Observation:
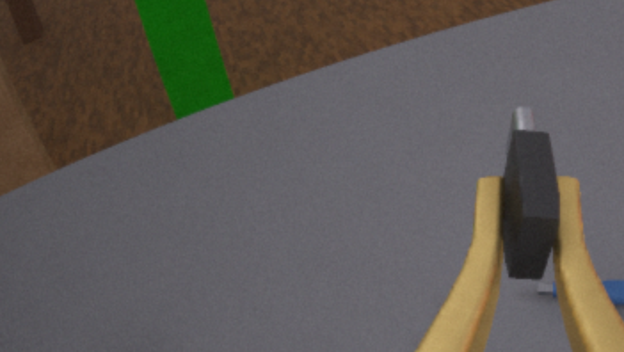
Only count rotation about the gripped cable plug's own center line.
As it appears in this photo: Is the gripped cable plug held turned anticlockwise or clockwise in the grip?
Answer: Clockwise
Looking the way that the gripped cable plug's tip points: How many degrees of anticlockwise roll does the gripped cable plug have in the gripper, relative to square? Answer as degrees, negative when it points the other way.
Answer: -11
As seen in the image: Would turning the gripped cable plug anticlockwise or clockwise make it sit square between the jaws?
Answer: Anticlockwise
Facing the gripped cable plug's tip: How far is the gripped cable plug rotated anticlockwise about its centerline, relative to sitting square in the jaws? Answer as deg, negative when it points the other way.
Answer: 11
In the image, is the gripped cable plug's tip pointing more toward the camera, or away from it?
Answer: Away
